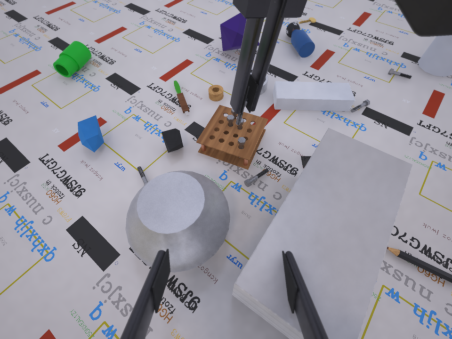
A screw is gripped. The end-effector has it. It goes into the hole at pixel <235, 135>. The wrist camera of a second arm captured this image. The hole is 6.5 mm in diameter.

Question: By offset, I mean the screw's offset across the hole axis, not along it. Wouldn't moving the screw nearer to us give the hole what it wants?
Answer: No
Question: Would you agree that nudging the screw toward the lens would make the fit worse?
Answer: Yes
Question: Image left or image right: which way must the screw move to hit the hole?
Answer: Image left
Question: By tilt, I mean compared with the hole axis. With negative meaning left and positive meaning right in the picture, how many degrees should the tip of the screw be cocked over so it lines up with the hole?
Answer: 9°
